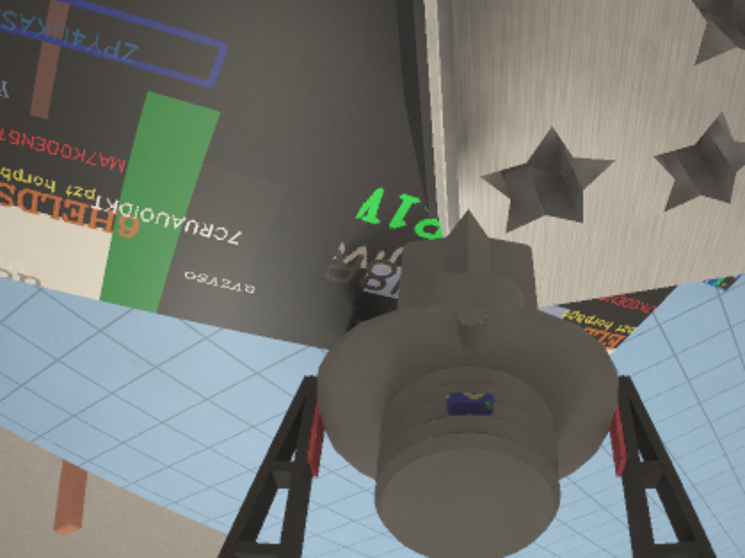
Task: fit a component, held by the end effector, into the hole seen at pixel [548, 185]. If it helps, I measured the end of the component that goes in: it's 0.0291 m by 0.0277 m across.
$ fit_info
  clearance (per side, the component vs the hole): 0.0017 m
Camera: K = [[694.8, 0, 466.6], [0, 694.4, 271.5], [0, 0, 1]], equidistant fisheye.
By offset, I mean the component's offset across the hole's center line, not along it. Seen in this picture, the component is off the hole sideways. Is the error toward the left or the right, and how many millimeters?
Toward the left, 24.3 mm
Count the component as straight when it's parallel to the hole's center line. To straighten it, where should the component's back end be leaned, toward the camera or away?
It should be leaned away from the camera.
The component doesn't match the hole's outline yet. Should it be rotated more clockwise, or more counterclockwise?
It should be rotated more counterclockwise.
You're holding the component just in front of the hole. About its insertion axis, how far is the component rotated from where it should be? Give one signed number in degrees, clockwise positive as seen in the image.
+2.7°
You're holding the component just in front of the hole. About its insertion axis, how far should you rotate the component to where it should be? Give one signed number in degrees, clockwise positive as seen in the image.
-2.7°
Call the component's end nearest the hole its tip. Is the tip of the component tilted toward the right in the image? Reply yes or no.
yes
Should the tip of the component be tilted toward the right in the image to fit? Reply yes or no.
no
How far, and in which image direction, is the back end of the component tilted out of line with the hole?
8.7° to the left
